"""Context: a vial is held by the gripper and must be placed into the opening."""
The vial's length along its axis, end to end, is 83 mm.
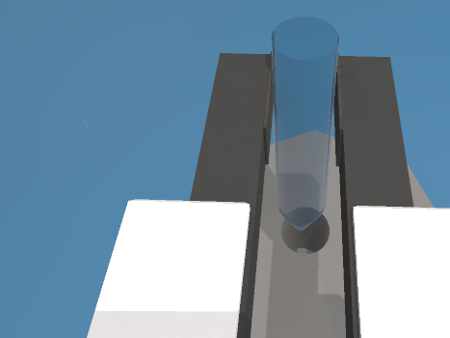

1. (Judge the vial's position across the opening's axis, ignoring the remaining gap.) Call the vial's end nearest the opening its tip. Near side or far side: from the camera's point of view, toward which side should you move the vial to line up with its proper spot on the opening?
Far side
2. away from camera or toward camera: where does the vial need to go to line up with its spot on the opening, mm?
away from camera, 4 mm
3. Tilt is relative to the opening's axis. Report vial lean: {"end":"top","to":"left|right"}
{"end":"top","to":"left"}
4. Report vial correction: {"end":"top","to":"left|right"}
{"end":"top","to":"right"}
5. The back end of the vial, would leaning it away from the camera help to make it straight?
No
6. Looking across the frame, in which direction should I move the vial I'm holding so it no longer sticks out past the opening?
To the right.
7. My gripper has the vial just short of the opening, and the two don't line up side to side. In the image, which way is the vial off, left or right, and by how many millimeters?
Left, 2 mm
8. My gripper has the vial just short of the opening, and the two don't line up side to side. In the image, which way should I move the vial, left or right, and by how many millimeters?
Right, 2 mm
